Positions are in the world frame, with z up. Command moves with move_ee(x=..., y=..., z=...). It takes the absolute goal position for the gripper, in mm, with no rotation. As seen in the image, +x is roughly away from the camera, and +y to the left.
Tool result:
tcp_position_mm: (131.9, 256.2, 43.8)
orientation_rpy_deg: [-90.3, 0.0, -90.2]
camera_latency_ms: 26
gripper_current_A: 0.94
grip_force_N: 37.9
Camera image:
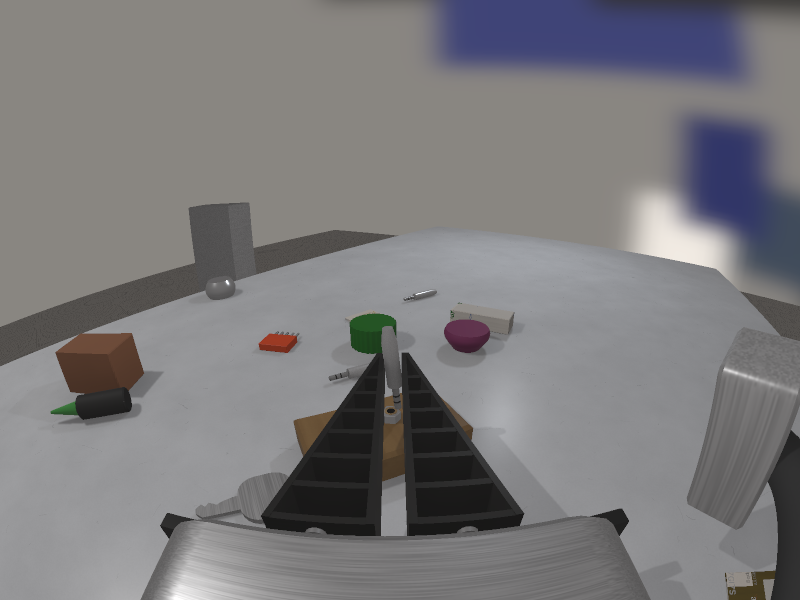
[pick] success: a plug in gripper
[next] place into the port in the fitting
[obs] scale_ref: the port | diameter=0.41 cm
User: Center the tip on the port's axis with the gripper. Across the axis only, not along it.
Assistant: move_ee(x=131.9, y=259.8, z=43.8)
